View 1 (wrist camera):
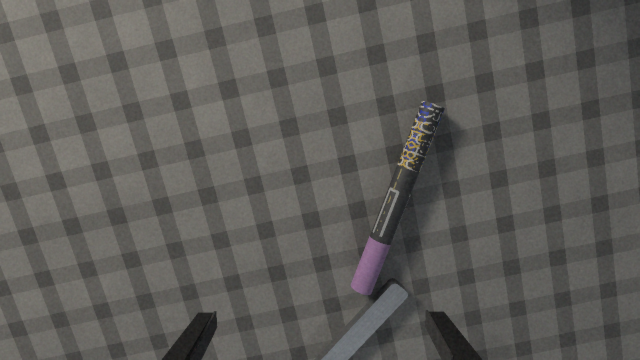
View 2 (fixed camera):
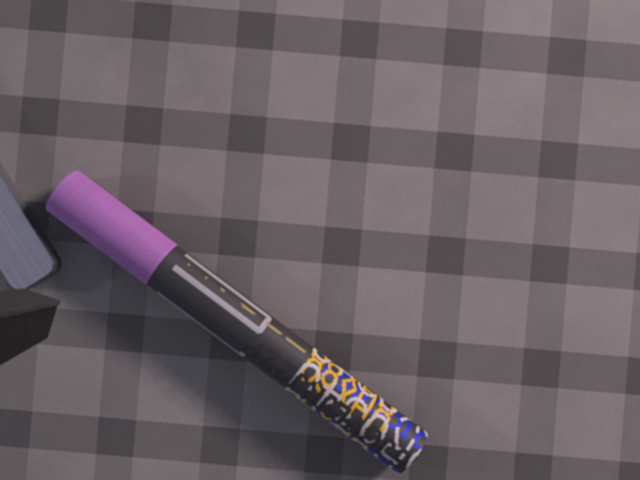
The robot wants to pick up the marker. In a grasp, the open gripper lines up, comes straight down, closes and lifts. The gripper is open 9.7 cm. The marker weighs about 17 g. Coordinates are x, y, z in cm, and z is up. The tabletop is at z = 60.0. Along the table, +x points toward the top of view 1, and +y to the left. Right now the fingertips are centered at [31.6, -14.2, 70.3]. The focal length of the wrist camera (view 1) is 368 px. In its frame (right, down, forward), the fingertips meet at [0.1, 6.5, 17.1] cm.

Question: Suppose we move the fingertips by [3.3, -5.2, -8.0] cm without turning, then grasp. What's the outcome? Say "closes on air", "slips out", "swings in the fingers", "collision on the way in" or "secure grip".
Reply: closes on air

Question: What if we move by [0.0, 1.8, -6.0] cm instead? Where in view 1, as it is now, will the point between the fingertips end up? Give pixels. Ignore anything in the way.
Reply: [291, 266]

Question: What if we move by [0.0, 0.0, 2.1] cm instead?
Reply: [321, 347]

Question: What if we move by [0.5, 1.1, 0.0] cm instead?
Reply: [296, 308]
